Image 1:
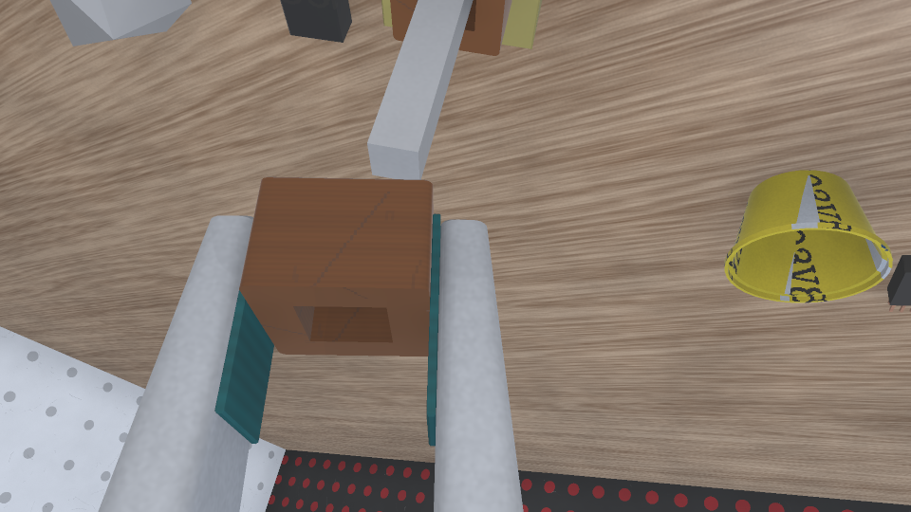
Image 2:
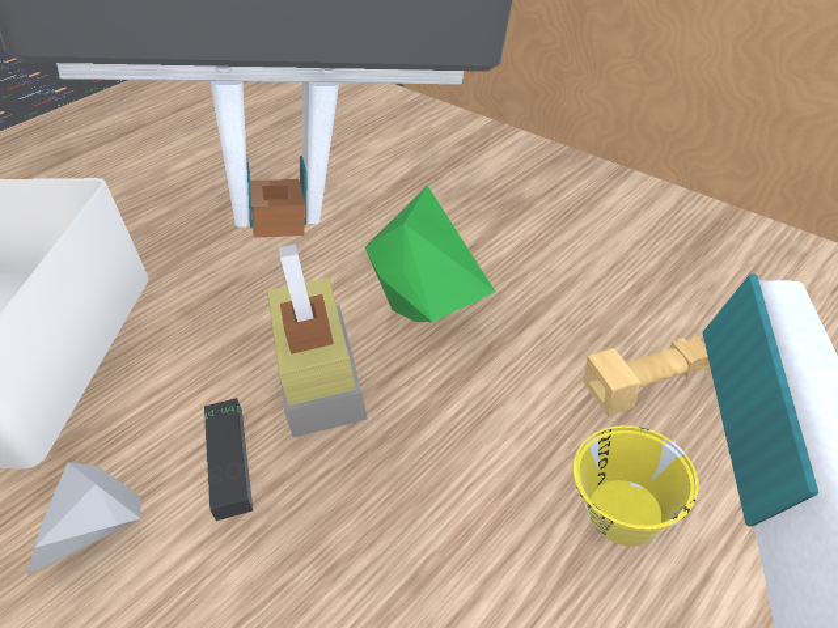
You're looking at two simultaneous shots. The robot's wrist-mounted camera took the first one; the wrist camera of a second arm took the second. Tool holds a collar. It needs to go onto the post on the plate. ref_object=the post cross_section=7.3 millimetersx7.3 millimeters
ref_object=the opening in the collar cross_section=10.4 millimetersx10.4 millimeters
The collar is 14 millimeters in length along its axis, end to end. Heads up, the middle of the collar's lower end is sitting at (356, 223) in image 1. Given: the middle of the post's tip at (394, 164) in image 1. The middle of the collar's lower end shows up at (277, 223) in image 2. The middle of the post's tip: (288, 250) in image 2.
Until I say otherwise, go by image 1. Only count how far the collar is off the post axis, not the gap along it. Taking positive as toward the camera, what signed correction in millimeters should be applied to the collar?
-2.4 mm
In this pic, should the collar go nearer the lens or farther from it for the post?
Farther
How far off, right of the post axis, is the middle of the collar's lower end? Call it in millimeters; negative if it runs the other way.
-2.3
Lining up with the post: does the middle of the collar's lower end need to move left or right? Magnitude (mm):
Right, 2.3 mm
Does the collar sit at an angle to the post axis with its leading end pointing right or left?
Left
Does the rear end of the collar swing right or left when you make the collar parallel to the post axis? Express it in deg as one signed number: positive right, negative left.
-11
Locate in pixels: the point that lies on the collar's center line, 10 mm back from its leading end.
(349, 292)
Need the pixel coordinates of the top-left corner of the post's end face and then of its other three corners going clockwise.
(367, 143), (418, 152), (419, 183), (372, 174)
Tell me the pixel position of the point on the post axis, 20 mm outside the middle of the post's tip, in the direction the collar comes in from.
(355, 285)
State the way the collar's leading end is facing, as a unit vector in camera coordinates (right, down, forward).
[0.01, -0.87, 0.50]
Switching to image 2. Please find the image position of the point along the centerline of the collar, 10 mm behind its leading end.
(276, 202)
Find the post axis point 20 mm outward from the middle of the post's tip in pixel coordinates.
(277, 211)
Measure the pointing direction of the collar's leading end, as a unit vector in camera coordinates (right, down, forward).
[-0.12, 0.76, 0.64]
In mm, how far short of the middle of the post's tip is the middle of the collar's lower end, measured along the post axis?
12.6 mm
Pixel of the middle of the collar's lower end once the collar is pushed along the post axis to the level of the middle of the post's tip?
(283, 247)
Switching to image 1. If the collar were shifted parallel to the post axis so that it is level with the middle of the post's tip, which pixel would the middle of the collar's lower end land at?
(381, 149)
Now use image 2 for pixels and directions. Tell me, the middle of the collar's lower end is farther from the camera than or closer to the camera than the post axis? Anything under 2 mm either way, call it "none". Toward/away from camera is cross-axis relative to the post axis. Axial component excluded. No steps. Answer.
Farther
